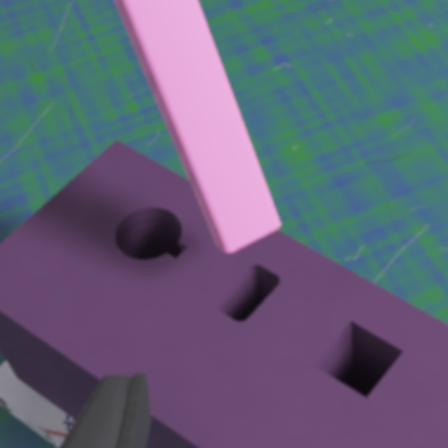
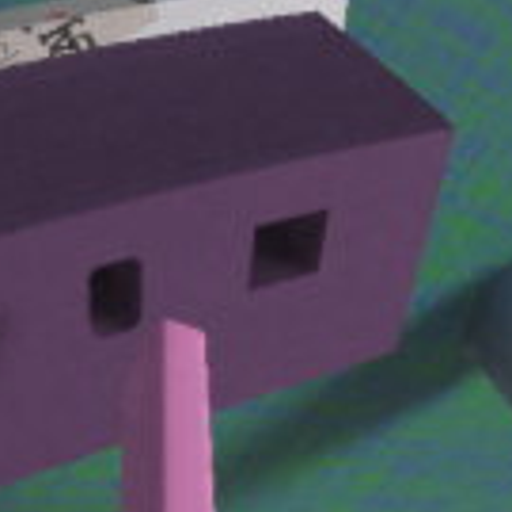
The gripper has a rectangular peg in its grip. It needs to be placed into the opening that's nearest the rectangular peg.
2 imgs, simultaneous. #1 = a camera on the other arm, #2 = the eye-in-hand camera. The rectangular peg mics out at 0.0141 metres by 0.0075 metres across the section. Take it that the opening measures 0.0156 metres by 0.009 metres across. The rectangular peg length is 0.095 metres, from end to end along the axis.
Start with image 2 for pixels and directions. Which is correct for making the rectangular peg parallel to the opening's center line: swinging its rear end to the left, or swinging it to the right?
Right
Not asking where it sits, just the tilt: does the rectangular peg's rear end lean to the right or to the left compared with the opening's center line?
Left
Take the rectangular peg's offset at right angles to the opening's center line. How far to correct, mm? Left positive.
1.5 mm
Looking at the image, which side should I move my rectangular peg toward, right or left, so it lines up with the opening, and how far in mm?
Left, 1.5 mm
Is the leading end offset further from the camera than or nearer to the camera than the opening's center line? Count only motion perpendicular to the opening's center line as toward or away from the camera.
Nearer
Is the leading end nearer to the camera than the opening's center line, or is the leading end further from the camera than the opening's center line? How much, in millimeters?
2.9 mm nearer
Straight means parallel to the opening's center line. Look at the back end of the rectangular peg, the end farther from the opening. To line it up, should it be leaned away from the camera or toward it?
Away
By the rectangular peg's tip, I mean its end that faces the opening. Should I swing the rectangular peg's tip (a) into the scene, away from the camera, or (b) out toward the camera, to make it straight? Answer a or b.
b
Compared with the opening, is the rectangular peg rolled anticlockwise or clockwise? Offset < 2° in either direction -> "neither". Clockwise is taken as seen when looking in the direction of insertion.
Clockwise
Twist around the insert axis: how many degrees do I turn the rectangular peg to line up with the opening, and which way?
23°, counterclockwise
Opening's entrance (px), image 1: (248, 292)
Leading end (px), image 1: (249, 237)
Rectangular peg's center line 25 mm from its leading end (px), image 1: (209, 135)
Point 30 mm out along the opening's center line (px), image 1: (231, 209)
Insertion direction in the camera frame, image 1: [0.04, 0.57, 0.82]
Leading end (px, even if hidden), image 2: (163, 358)
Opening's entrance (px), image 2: (115, 299)
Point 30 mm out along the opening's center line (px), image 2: (199, 435)
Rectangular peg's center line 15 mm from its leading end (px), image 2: (163, 428)
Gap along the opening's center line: 17.4 mm
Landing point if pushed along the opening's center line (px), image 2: (116, 283)
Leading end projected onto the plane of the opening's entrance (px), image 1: (257, 283)
